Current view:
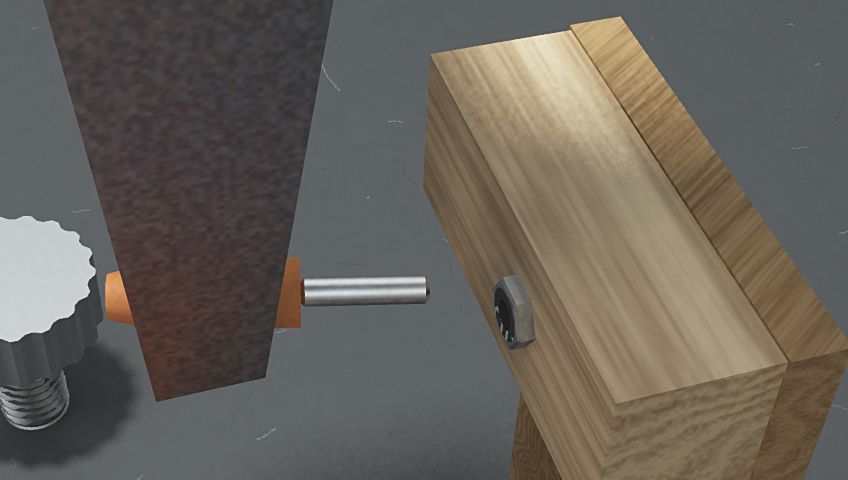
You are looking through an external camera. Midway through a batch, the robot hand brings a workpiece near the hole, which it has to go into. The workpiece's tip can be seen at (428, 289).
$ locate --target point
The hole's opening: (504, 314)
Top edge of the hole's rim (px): (500, 298)
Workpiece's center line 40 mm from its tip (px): (139, 296)
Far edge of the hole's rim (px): (499, 315)
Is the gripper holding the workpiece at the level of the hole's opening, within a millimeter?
No
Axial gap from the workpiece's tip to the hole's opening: 9.7 mm
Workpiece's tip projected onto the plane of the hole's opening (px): (493, 275)
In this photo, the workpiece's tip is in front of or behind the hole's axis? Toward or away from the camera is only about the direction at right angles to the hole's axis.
Behind
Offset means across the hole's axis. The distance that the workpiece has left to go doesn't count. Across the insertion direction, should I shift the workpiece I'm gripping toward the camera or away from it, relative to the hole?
I should shift it toward the camera.
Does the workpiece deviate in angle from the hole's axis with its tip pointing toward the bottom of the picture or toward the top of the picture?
Down
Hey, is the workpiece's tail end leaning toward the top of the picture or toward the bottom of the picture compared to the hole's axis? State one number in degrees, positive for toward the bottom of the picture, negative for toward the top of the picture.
-11
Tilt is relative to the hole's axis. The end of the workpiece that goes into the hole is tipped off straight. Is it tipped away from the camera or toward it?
toward
